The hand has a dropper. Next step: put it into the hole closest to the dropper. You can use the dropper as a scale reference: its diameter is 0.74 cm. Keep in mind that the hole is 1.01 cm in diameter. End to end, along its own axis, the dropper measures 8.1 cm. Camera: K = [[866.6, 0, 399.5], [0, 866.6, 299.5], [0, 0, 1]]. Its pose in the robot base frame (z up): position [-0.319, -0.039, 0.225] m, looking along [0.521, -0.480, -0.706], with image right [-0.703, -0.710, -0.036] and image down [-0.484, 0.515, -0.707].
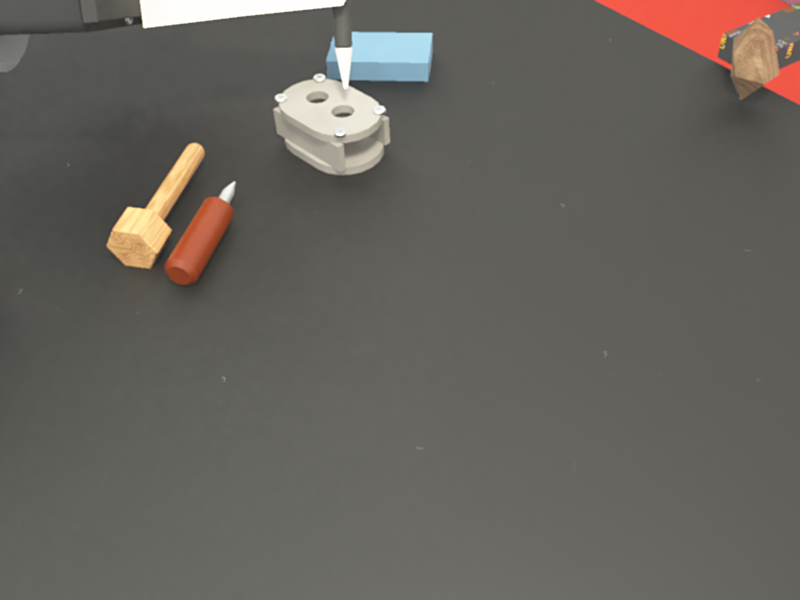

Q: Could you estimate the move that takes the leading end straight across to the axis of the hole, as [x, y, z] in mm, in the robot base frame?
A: [-1.3, 3.9, 0.0]
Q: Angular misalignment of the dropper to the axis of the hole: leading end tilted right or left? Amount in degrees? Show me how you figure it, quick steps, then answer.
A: Leading end at (345, 88)
30 mm back along its center line: (341, 14)
If it were straight, that would be at (339, 22)
The difference has a component of 3.0 px right
At about 2.45 px/mm, that's 3.0 / 2.45 = 1.2 mm
Its top leans asin(1.2 / 30) = 2° that way, so its leading end points left
Final answer: Left, 2°
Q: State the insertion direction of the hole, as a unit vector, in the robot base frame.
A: [0.00, 0.00, -1.00]
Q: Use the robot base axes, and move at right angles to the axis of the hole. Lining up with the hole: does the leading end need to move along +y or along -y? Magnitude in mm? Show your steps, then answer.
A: Move right ≈ -2.2 mm, along [-0.63, -0.77, 0.00]
Move farther from the camera ≈ -3.5 mm, along [0.77, -0.63, 0.00]
y: -2.2 × -0.77 + -3.5 × -0.63 = 3.9 mm
Final answer: +y, 3.9 mm
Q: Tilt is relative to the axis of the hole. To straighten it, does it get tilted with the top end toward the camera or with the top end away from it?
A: Top toward
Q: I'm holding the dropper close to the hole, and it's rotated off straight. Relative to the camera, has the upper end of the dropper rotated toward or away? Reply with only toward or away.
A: away
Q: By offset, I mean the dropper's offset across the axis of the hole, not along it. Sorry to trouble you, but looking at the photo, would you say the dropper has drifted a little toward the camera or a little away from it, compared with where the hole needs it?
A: away
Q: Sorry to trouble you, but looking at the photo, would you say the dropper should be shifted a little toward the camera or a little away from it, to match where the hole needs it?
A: toward
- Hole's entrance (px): (342, 111)
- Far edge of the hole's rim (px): (342, 104)
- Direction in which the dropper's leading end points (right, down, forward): [0.03, 0.94, 0.34]
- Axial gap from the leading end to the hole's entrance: 9.0 mm
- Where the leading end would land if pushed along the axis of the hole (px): (347, 106)
